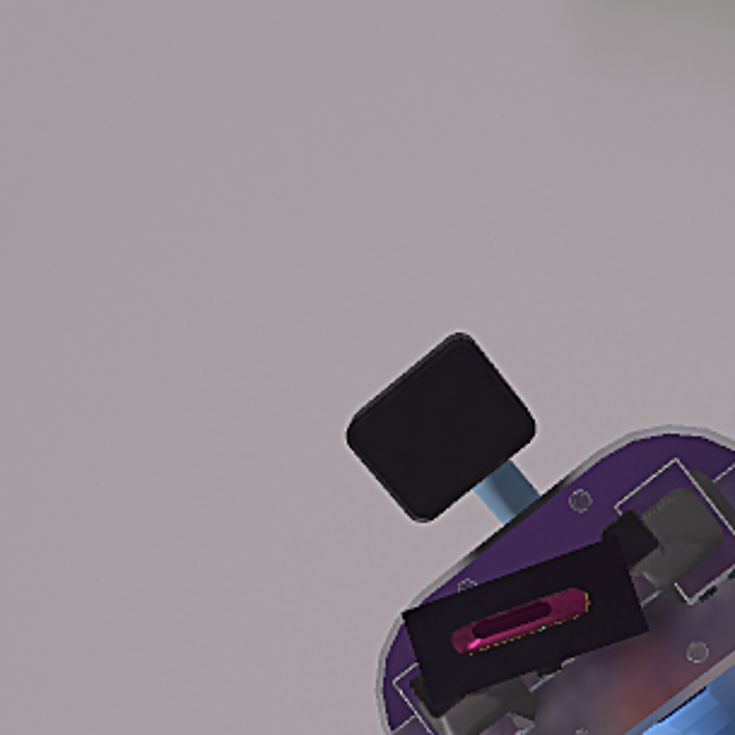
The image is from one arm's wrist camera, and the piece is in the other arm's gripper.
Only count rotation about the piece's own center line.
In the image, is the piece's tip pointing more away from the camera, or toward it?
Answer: Toward

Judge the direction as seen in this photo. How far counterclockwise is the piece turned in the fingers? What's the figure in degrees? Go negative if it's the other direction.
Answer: -19
